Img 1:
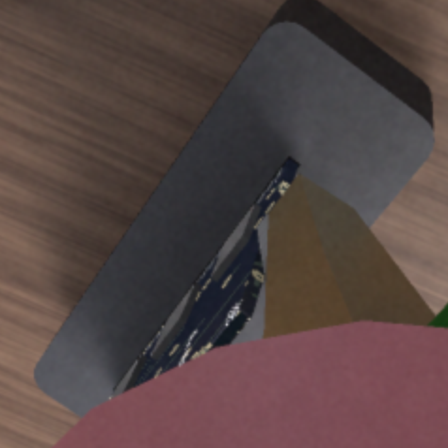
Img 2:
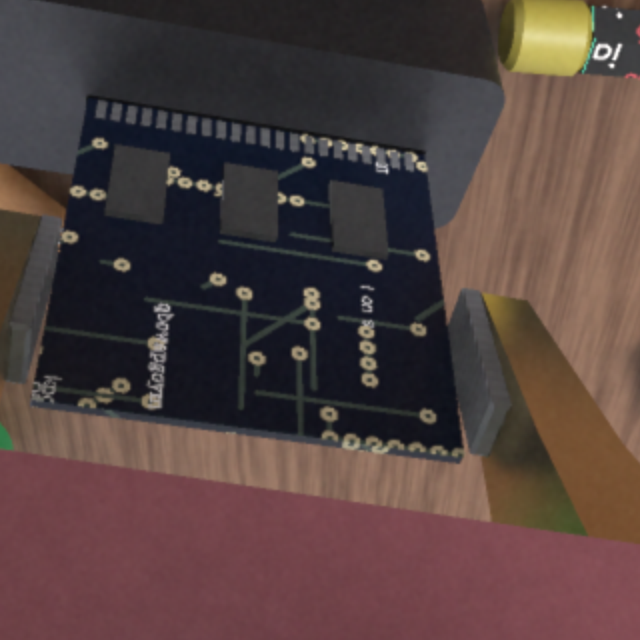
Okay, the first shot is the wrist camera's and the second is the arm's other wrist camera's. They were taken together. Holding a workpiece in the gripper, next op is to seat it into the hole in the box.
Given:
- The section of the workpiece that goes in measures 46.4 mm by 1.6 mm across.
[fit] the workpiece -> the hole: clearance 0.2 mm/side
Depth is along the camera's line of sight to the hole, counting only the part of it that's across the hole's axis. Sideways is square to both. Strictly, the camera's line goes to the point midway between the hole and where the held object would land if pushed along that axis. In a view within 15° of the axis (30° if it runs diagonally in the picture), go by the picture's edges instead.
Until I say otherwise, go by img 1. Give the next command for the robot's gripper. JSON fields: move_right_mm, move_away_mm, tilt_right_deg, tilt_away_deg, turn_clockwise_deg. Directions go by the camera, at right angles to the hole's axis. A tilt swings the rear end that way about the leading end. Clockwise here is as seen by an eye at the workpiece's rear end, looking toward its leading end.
{"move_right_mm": 0.0, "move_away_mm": 0.0, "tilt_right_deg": 0, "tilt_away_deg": 0, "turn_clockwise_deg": 0}

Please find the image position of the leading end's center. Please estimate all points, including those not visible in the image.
[199, 286]

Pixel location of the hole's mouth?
[199, 285]

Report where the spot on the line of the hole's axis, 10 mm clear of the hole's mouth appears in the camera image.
[187, 313]

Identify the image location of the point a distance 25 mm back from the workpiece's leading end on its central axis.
[166, 361]

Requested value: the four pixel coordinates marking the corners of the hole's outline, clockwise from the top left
[289, 155], [301, 164], [123, 397], [112, 389]

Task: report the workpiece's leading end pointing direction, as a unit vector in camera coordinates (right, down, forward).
[0.19, -0.49, 0.85]

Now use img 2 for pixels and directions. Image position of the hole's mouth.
[258, 129]

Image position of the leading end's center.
[258, 130]

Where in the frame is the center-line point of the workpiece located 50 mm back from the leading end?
[252, 425]

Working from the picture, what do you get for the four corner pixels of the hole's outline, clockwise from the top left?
[86, 94], [426, 151], [422, 162], [85, 106]

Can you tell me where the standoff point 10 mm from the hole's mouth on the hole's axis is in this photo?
[258, 177]

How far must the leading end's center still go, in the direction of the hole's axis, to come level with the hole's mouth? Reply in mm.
0 mm

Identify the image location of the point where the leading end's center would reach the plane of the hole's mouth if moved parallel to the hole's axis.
[258, 129]

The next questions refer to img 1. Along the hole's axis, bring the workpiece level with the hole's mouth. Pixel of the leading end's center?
[199, 285]

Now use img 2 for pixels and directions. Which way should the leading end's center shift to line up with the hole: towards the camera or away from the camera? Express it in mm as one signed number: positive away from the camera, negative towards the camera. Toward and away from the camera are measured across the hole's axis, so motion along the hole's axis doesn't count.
0
